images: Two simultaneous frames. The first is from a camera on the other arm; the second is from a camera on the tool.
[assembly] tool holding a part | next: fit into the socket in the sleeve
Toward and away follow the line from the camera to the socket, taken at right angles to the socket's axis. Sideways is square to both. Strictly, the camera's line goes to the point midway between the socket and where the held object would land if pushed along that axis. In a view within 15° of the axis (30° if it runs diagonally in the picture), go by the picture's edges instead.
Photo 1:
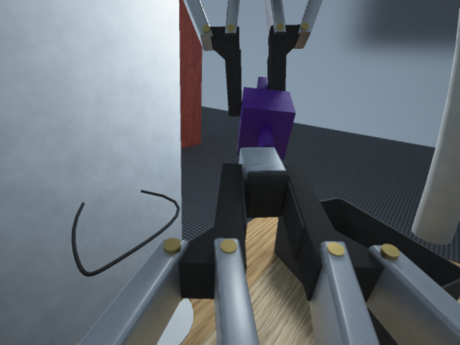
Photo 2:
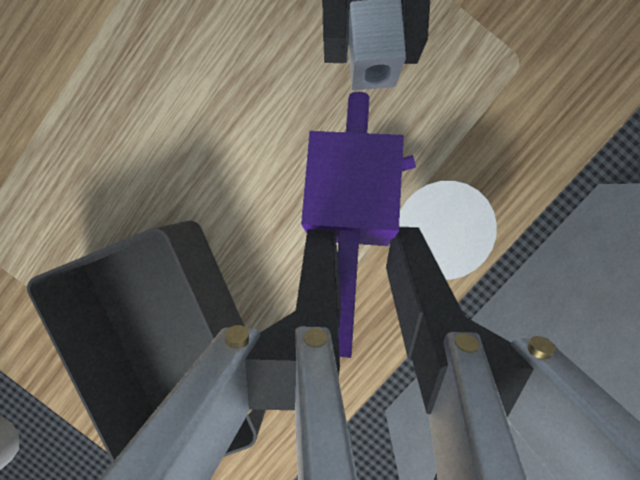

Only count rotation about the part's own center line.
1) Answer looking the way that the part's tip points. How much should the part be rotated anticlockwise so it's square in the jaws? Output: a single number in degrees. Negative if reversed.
-6.3
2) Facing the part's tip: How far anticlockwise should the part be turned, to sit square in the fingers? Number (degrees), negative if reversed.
6.3
